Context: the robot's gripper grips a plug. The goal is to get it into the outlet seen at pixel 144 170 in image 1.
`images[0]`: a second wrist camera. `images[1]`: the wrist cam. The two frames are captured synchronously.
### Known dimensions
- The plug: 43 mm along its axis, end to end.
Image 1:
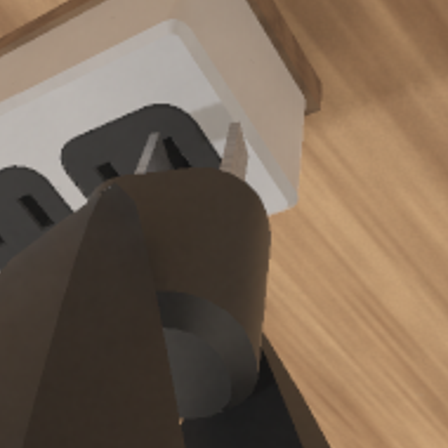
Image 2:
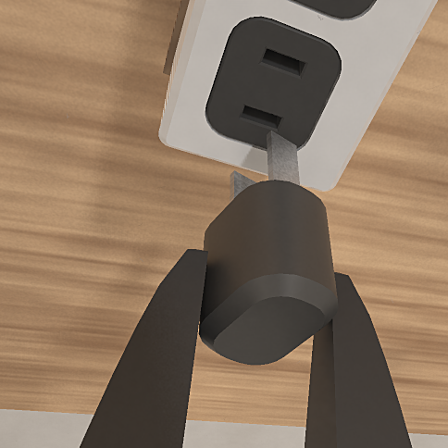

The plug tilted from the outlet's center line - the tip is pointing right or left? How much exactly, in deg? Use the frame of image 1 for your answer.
0 deg
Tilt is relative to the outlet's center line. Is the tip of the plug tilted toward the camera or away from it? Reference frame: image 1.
away
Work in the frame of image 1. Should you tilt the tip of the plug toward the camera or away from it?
toward
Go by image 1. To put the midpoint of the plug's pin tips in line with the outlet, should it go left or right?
Left
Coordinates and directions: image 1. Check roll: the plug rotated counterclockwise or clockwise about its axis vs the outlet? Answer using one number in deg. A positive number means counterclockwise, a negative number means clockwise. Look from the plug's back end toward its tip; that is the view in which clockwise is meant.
-17
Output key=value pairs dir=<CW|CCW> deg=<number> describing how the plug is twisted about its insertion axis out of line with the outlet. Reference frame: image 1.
dir=CW deg=17
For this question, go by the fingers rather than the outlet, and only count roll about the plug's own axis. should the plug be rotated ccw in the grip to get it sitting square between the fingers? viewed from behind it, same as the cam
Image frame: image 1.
yes
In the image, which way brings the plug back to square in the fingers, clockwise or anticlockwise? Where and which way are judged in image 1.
anticlockwise
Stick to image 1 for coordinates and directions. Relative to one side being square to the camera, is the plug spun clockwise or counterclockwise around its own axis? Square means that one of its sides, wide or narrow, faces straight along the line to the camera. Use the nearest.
Counterclockwise
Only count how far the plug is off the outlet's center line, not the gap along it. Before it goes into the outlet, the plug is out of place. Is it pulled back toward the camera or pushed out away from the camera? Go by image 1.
Pulled back
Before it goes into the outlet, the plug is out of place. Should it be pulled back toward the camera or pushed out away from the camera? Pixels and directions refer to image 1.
Pushed out
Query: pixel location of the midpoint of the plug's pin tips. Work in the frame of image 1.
[199, 143]
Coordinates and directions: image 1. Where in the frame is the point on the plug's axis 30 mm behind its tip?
[160, 282]
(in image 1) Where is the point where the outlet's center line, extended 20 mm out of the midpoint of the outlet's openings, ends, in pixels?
[111, 256]
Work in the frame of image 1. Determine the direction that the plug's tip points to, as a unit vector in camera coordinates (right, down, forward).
[0.20, -0.45, 0.87]
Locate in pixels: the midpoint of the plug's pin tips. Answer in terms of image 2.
[262, 159]
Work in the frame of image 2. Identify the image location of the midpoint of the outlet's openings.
[272, 91]
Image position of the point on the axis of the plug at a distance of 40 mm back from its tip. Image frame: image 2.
[268, 318]
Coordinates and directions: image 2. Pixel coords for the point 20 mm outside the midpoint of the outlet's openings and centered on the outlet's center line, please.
[273, 154]
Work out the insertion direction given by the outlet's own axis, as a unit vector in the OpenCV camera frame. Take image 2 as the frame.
[-0.10, -0.73, 0.68]
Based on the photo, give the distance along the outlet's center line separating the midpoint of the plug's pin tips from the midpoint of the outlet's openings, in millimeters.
3.2 mm
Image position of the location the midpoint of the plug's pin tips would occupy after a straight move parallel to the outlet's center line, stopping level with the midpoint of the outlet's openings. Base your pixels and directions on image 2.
[262, 150]
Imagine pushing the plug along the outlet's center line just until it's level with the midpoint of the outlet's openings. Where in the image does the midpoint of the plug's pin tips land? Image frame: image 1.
[203, 131]
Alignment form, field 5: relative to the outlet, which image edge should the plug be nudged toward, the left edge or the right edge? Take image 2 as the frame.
Right edge
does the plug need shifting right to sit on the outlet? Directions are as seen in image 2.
yes
